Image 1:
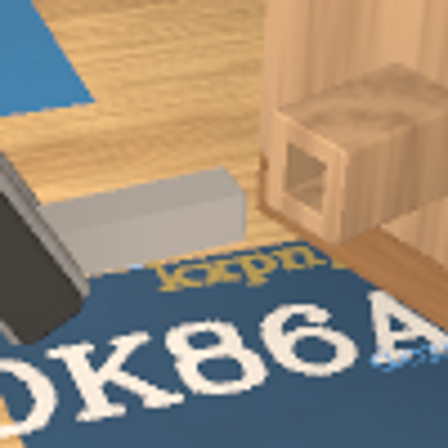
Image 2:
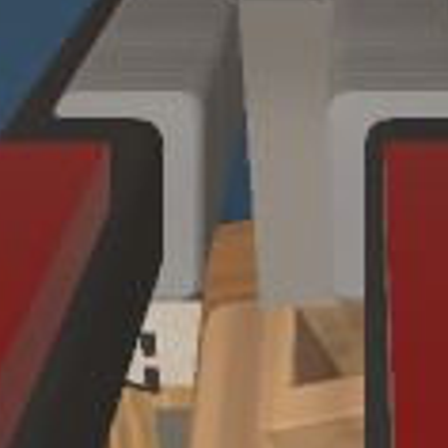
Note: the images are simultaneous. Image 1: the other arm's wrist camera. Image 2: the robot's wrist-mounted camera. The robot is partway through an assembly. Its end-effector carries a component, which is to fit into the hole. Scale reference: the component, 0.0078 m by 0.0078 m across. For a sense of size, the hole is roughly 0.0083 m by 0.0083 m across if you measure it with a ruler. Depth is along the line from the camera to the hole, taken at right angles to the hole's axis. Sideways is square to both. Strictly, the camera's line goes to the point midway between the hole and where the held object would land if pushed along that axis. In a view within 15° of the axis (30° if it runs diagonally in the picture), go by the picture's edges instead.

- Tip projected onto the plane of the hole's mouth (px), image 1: [298, 177]
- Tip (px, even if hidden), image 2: [301, 271]
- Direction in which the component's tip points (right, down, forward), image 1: [0.93, -0.25, 0.26]
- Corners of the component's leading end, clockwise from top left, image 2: [270, 240], [335, 240], [334, 305], [266, 305]

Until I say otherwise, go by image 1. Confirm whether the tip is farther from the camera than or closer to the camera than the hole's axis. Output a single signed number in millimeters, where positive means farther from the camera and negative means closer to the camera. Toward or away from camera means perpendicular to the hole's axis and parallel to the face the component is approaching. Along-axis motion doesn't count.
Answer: 0.9
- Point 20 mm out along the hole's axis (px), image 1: [198, 224]
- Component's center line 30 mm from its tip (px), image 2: [293, 67]
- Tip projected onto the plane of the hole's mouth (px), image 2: [340, 332]
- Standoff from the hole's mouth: 11.9 mm
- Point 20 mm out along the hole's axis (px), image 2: [263, 230]
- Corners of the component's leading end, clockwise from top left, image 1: [228, 170], [246, 194], [245, 235], [227, 211]
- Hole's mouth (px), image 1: [302, 179]

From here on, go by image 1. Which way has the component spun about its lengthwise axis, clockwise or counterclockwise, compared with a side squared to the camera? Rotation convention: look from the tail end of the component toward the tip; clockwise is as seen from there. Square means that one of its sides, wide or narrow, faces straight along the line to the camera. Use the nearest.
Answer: Clockwise
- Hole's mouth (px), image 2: [330, 335]

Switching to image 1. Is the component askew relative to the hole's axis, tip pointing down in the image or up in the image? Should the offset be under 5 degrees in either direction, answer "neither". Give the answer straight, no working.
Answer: Down

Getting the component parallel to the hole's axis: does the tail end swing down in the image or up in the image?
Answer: Down

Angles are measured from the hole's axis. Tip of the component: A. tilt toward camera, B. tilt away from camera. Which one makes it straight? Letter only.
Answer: B
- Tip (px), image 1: [236, 203]
